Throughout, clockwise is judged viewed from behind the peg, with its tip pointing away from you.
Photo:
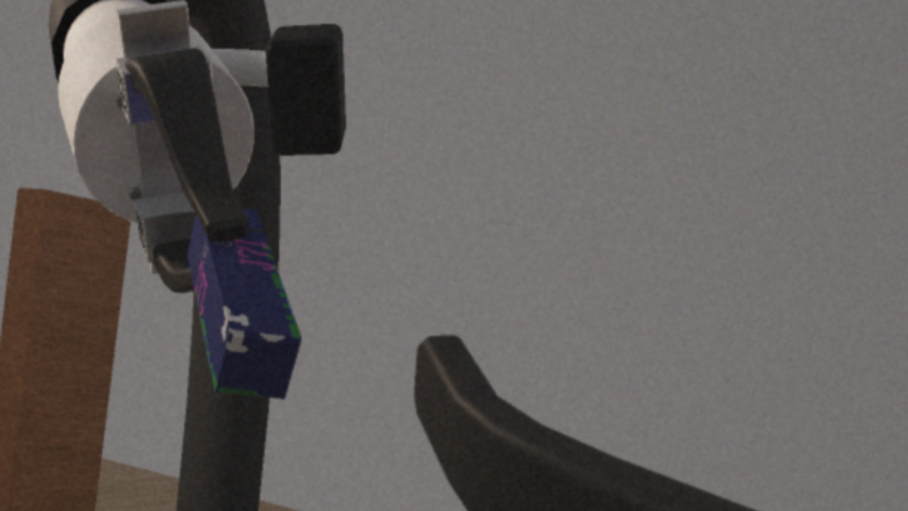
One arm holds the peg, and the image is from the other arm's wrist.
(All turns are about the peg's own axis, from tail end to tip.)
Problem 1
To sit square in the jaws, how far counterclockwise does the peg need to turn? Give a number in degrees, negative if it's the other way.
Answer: -16

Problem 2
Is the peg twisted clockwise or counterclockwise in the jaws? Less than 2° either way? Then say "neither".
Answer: counterclockwise
